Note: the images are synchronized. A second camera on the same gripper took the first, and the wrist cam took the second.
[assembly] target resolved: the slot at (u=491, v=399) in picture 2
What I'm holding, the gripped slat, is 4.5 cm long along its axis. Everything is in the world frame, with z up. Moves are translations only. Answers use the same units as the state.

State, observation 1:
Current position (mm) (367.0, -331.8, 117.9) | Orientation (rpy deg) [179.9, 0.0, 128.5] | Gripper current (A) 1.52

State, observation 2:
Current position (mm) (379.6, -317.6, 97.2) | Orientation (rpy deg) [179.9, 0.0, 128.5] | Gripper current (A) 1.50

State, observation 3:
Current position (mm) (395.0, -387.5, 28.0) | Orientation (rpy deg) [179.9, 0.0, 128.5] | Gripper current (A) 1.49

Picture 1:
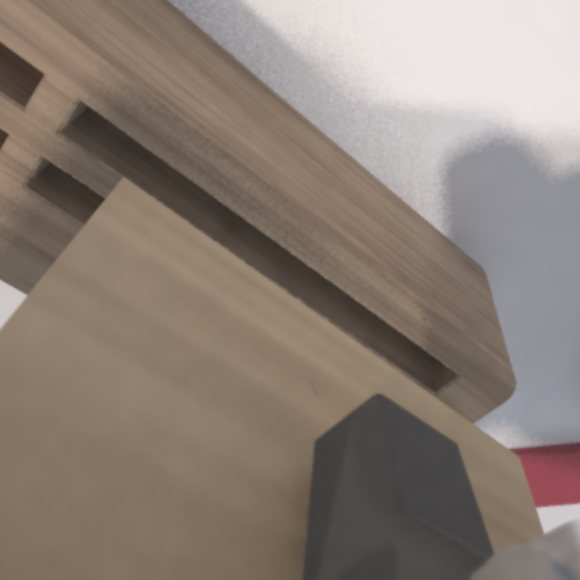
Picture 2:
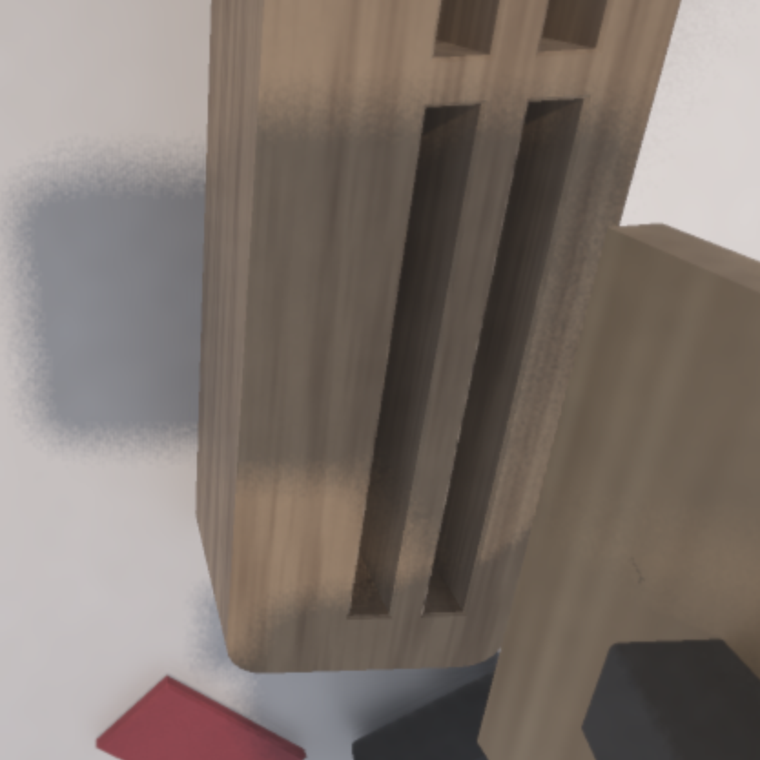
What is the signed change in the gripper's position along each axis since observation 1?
(28.0, -55.7, -89.9)
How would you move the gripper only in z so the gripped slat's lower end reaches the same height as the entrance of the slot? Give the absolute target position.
(395.0, -387.5, 16.1)
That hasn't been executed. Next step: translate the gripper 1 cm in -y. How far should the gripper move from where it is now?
(0.0, -10.0, 0.0)
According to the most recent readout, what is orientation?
[179.9, 0.0, 128.5]
